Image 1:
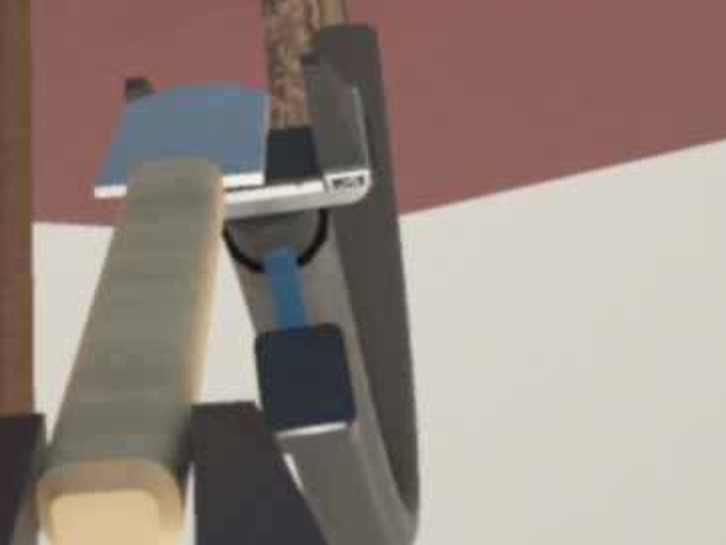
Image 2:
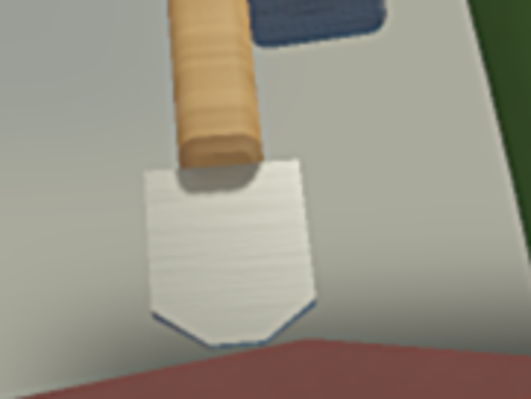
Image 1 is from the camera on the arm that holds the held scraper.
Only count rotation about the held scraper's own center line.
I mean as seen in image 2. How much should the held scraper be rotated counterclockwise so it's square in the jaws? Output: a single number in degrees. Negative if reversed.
5
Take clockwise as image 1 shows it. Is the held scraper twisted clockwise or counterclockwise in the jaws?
counterclockwise
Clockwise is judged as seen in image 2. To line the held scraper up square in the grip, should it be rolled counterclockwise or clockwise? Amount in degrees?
counterclockwise, 5 degrees
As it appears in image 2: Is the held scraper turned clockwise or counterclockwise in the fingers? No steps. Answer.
clockwise
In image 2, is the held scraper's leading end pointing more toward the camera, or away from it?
toward
